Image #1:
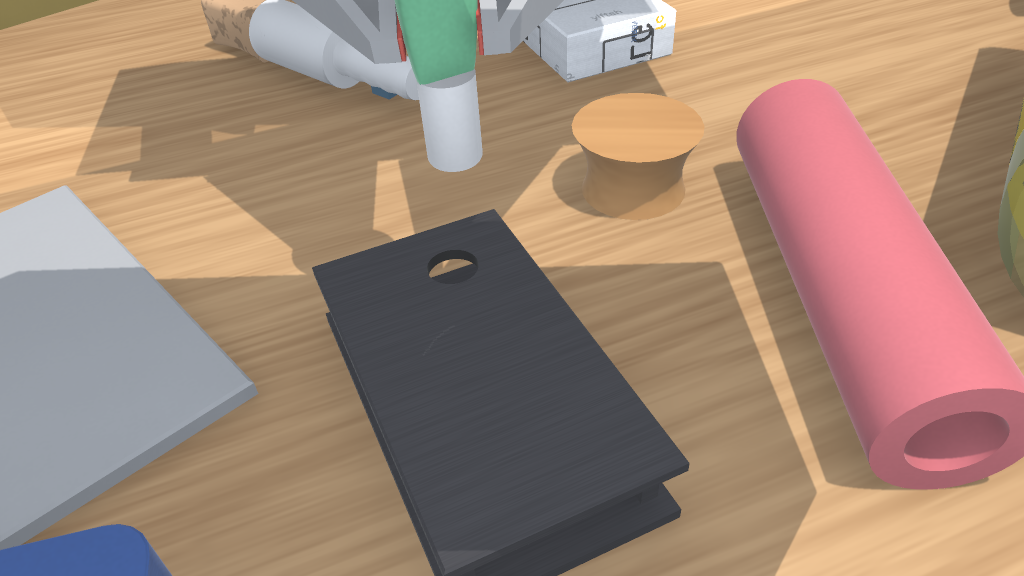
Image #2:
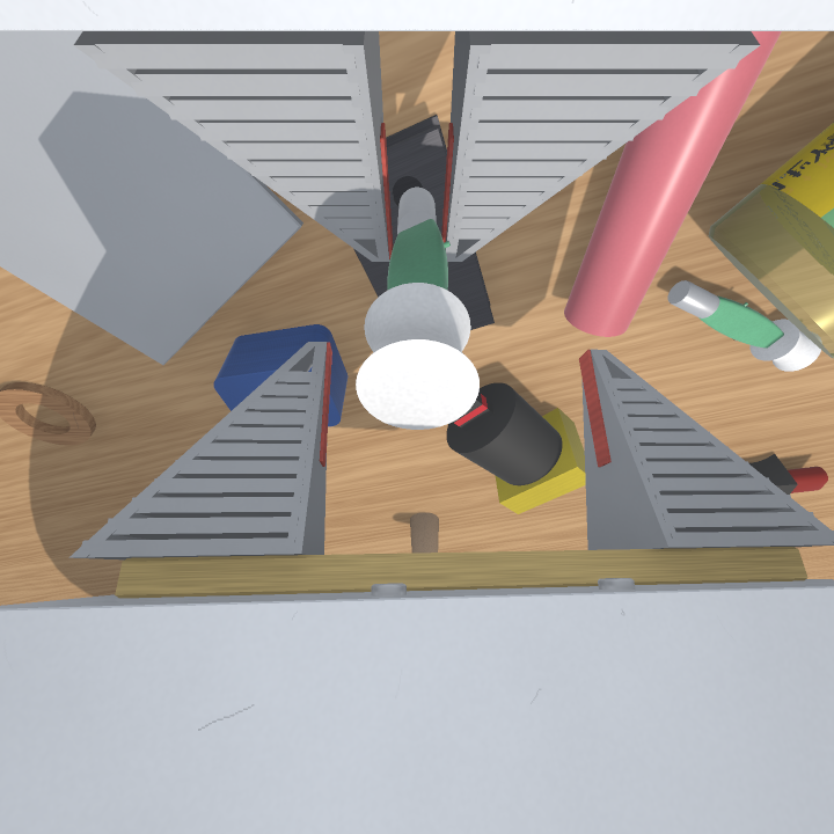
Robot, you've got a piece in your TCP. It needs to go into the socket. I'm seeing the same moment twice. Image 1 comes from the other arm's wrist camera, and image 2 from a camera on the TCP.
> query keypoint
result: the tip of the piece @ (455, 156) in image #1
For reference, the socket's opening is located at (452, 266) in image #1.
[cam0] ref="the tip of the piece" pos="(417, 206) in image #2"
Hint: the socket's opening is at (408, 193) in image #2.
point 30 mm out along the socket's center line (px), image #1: (433, 124)
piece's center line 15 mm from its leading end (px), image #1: (445, 76)
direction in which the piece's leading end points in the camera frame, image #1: [0.05, 0.73, 0.68]
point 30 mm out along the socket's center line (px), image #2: (406, 236)
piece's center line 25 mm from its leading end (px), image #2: (417, 250)
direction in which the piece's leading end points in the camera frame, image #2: [0.00, -0.74, 0.68]
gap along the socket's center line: 21.0 mm
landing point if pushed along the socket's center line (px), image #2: (416, 178)
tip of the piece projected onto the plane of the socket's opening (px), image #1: (466, 251)
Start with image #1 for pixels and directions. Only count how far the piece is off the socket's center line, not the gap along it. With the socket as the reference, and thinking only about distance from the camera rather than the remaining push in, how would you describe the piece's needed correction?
Closer to the camera
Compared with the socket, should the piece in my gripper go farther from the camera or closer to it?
It should go closer to the camera.
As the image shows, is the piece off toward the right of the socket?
Yes
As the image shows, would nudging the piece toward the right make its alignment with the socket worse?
Yes
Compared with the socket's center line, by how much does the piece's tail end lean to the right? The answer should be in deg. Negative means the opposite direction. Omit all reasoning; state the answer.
0.0
